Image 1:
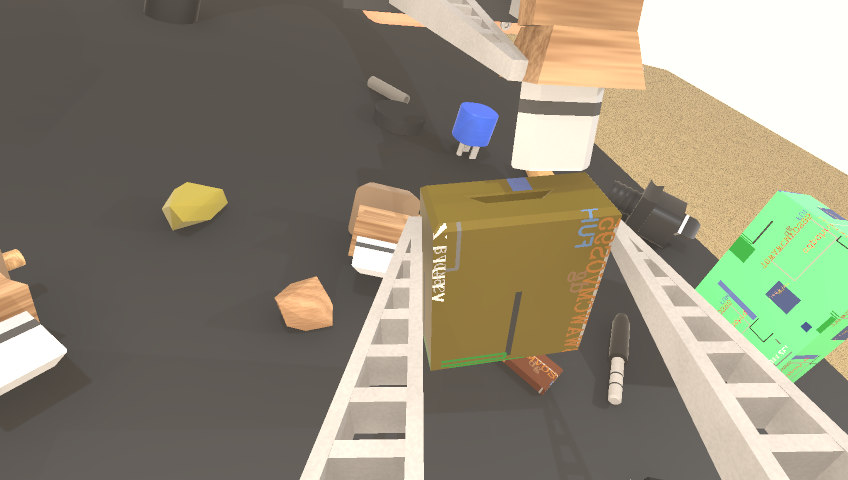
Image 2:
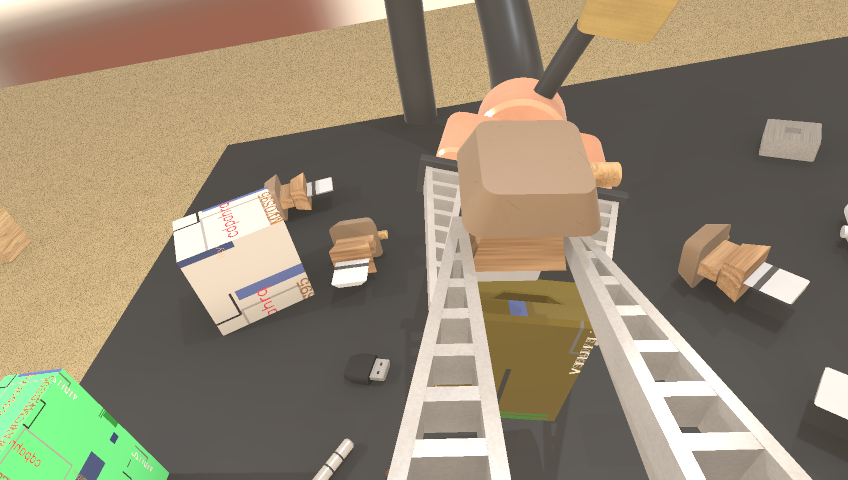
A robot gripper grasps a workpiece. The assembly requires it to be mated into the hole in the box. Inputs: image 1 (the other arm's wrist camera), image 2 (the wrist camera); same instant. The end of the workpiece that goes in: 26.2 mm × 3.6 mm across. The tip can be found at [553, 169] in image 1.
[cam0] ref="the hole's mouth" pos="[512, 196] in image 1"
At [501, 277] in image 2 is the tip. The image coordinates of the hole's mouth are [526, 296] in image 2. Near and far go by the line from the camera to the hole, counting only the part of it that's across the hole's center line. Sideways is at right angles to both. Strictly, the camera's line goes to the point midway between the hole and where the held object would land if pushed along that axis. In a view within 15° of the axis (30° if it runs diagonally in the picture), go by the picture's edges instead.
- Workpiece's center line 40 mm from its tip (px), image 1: [577, 24]
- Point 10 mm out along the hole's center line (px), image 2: [533, 278]
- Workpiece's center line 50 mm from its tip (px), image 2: [524, 186]
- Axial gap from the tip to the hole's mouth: 8.6 mm
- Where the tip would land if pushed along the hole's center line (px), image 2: [496, 293]
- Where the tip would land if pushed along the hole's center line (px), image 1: [548, 193]
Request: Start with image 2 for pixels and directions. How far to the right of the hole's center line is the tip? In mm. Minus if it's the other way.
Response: -11.2
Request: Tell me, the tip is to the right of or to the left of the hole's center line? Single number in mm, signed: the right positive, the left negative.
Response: -11.2
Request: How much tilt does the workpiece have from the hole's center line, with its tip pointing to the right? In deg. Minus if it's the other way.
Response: +0.2
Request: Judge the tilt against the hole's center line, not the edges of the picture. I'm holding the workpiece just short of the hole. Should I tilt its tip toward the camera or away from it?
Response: Toward the camera.
